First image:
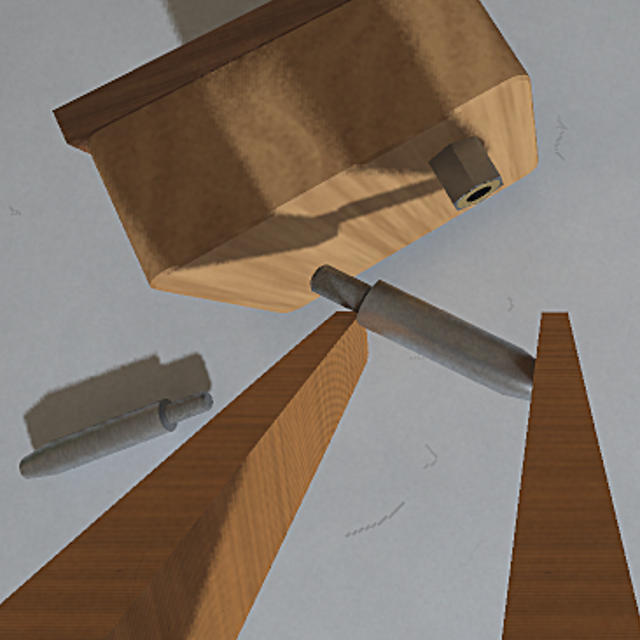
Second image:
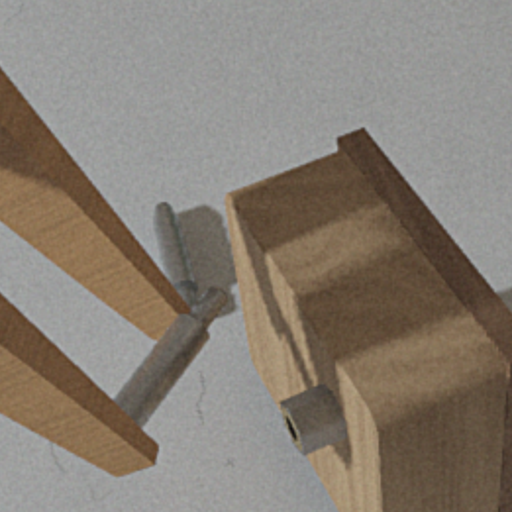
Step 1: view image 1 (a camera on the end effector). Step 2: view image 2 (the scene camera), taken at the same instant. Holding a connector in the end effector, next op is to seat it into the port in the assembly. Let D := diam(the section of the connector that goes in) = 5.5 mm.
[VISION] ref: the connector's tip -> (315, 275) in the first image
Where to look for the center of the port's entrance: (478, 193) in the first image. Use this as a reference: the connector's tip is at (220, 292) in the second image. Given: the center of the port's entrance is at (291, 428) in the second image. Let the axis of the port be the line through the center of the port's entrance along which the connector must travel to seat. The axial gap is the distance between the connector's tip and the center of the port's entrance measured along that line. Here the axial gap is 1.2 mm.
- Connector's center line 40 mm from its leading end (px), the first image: (509, 370)
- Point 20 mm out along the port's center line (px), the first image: (527, 274)
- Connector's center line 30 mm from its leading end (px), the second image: (144, 391)
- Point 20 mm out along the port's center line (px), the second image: (207, 465)
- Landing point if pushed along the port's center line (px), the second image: (224, 290)
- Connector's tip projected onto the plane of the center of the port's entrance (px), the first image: (313, 270)
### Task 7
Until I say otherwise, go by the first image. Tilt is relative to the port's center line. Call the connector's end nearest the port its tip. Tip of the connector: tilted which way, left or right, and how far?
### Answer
33° to the left
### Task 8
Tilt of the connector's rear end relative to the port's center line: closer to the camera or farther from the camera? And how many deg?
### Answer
Farther, 1 degree
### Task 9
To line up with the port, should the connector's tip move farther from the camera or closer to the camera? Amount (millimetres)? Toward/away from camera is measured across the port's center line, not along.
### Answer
Farther, 9 mm
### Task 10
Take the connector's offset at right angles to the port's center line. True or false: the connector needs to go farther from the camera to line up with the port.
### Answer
True
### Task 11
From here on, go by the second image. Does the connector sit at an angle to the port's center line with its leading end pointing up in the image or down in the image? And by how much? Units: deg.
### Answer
Up, 29 degrees
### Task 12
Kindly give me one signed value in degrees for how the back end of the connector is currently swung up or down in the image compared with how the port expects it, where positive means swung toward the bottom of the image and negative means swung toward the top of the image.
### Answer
+29°
